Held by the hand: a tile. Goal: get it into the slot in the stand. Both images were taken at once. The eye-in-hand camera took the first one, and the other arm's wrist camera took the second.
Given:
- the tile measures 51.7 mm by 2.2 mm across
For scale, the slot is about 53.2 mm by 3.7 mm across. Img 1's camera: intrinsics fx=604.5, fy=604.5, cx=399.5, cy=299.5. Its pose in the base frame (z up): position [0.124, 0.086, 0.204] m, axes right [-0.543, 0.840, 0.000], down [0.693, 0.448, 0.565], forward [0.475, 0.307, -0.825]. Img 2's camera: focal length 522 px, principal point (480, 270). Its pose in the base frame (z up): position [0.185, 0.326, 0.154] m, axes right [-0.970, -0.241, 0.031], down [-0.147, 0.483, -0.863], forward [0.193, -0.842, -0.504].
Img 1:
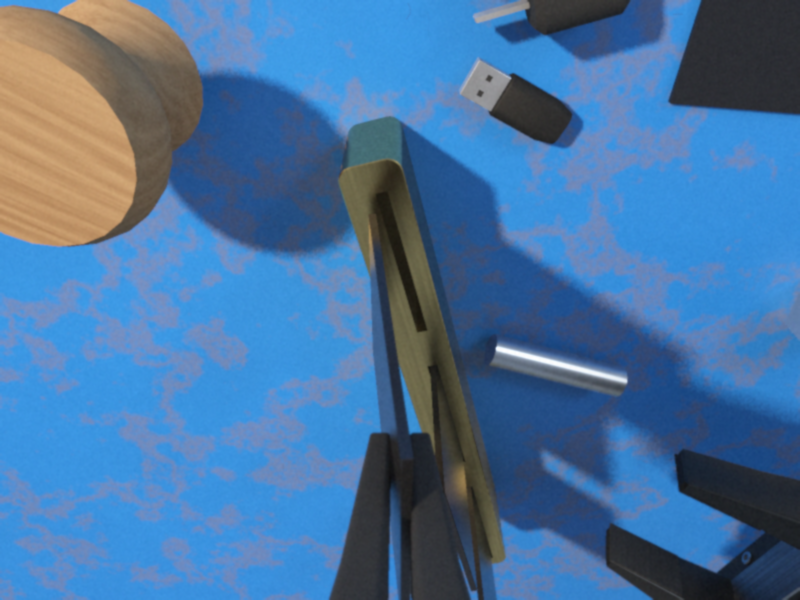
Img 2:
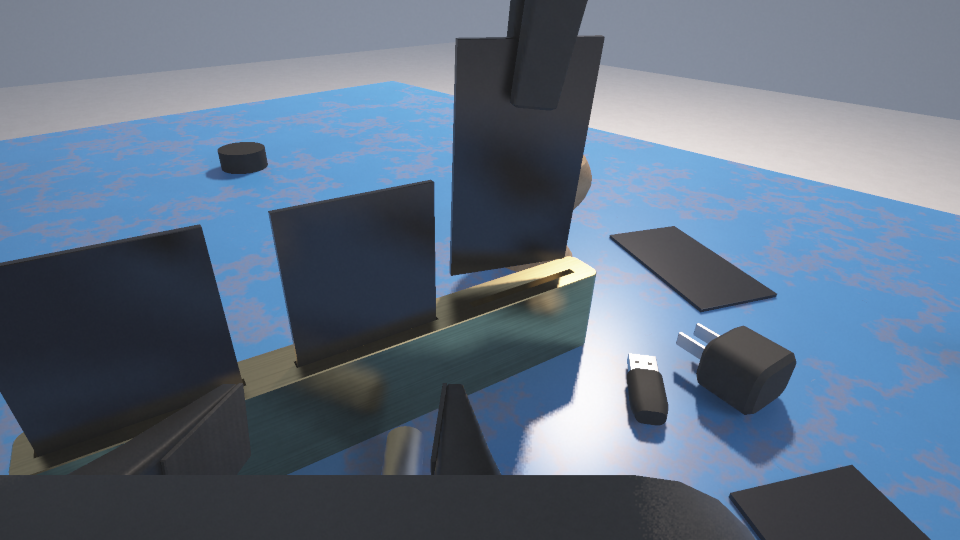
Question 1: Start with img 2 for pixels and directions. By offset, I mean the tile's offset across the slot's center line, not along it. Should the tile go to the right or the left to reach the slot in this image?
The right

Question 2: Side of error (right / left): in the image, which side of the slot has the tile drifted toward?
Left

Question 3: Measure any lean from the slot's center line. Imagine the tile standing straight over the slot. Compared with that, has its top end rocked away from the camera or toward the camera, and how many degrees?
Toward the camera, 6 degrees.

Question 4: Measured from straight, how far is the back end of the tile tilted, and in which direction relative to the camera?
6°, toward the camera

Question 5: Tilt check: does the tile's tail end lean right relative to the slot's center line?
yes

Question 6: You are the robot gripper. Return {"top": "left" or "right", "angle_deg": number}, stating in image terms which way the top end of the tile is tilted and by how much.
{"top": "right", "angle_deg": 2}

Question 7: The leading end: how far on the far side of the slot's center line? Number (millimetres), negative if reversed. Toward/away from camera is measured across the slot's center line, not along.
+6.7

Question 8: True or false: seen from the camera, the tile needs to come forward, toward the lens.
True

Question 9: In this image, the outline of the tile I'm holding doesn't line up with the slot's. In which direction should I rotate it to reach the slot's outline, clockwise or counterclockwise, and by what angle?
Counterclockwise, 14°.

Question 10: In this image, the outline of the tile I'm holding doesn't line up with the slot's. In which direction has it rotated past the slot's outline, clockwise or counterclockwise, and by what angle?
Clockwise, 14°.
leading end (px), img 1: (374, 287)
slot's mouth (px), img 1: (403, 267)
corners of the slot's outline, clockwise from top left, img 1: (375, 193), (387, 191), (427, 330), (417, 332)
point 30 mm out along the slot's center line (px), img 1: (403, 323)
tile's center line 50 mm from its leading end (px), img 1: (387, 399)
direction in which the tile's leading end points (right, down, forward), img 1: [-0.10, -0.57, 0.82]
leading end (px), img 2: (508, 265)
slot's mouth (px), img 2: (524, 286)
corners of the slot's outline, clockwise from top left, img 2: (468, 302), (569, 268), (575, 272), (473, 307)
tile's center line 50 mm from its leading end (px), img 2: (520, 155)
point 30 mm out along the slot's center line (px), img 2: (530, 221)
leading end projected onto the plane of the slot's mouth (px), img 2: (507, 277)
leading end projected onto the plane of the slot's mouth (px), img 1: (374, 278)
